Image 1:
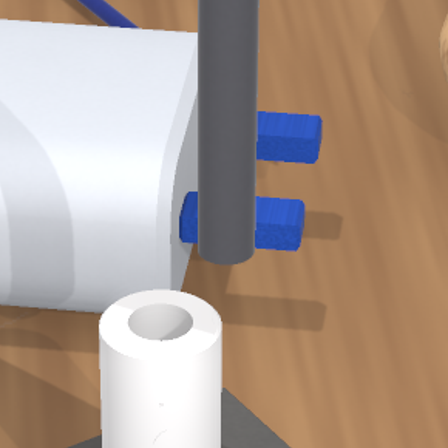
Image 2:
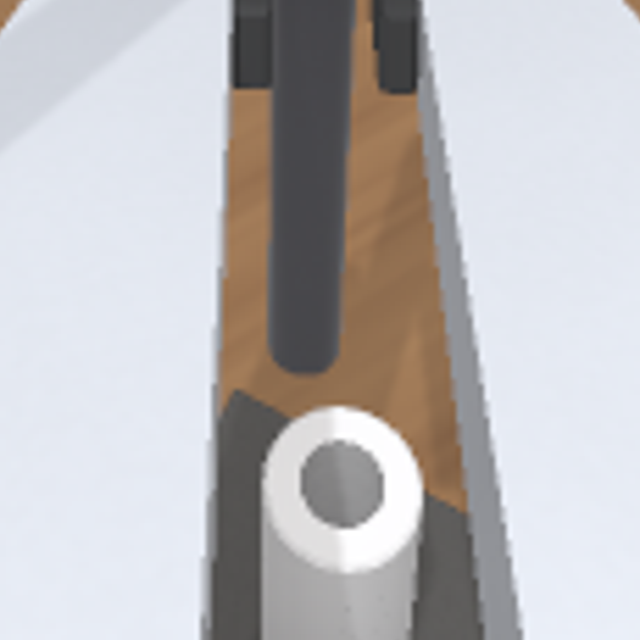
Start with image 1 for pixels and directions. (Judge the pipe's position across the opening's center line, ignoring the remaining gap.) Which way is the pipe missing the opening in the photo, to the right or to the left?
It's missing it to the right.
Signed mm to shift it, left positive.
7 mm
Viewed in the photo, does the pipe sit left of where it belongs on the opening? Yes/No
No
